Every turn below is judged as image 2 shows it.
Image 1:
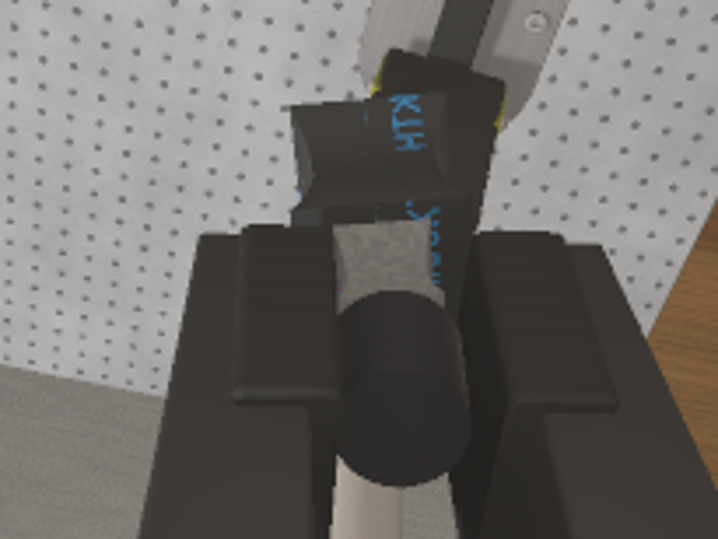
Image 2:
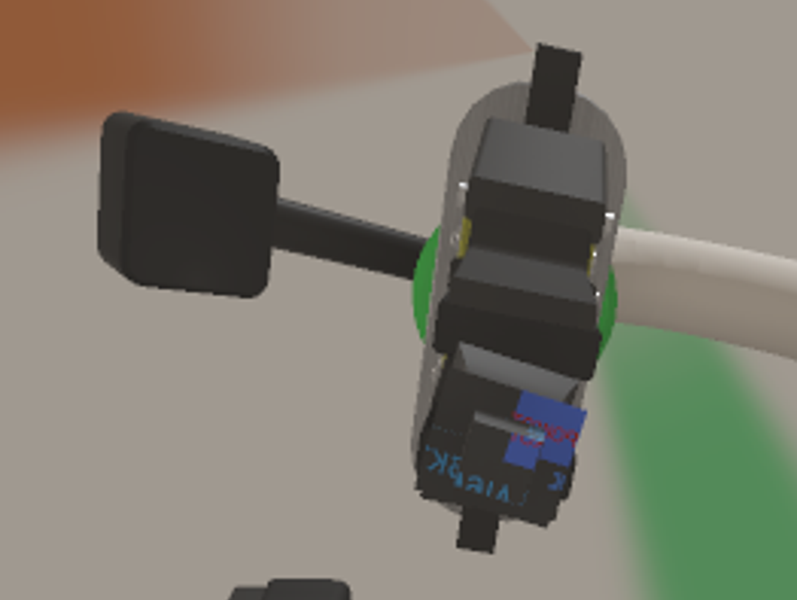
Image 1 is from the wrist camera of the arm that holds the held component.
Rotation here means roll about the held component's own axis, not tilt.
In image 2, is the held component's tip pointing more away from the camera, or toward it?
Toward
